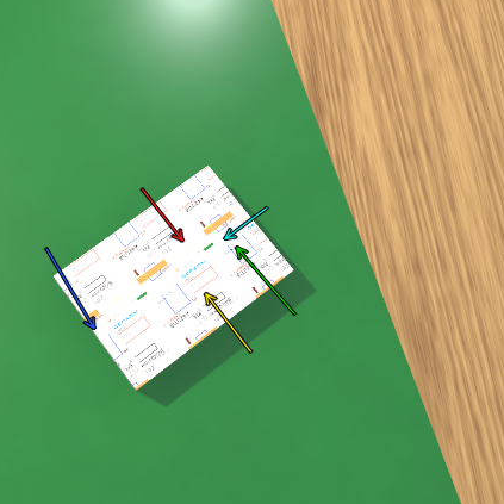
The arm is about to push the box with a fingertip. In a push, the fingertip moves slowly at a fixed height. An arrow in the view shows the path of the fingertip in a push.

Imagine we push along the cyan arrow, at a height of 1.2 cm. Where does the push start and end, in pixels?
From [266, 208] to [225, 238]

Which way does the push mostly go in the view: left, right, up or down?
left

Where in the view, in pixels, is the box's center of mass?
[172, 276]

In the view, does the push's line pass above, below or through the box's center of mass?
Through it

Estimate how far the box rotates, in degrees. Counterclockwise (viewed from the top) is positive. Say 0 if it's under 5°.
0
